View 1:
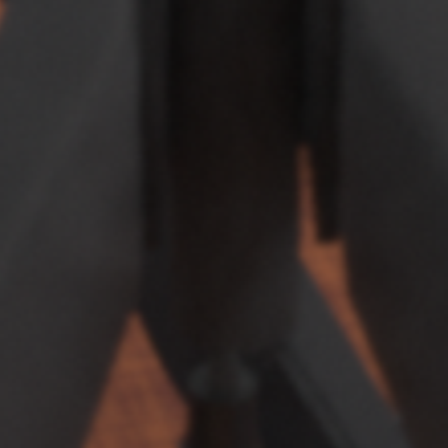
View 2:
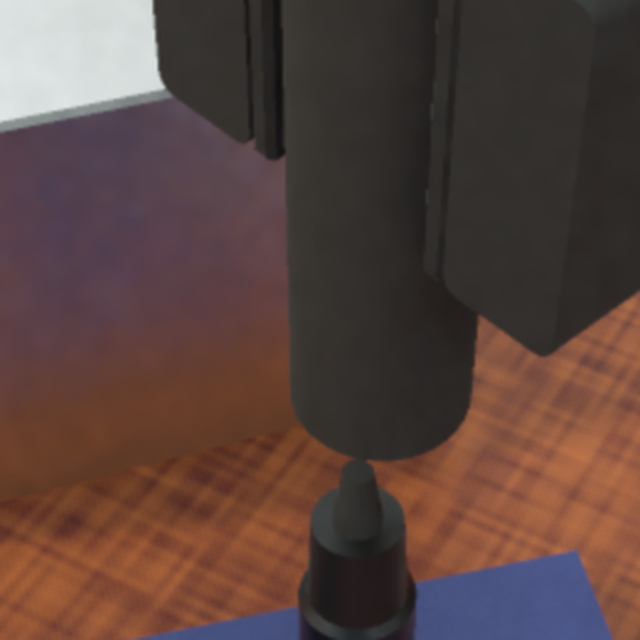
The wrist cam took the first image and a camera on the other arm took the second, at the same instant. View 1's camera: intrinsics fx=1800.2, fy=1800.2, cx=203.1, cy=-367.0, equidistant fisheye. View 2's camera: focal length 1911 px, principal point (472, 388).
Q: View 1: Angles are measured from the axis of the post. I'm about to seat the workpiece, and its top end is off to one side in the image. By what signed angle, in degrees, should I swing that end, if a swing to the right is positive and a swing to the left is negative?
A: 2°
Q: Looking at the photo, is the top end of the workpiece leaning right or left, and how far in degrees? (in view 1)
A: Left, 2°
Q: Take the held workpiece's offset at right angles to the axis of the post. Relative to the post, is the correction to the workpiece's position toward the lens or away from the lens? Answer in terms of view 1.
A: Away from the lens
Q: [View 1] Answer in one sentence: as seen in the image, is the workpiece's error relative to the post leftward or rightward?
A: Its error is rightward.
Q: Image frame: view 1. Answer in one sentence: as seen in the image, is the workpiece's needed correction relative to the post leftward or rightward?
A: Its needed correction is leftward.
